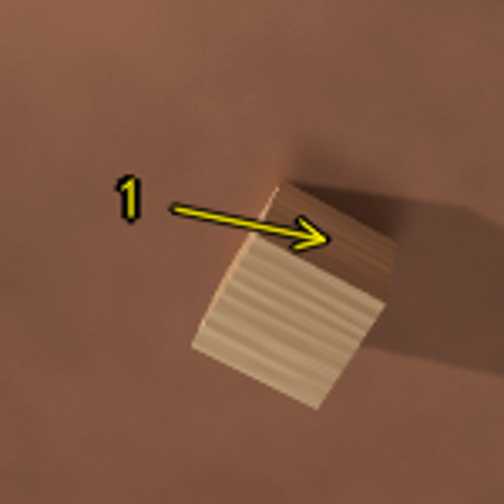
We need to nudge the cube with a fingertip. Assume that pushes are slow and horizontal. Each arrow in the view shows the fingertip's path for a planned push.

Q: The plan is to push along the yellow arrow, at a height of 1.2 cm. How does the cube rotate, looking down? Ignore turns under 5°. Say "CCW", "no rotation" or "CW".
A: CW
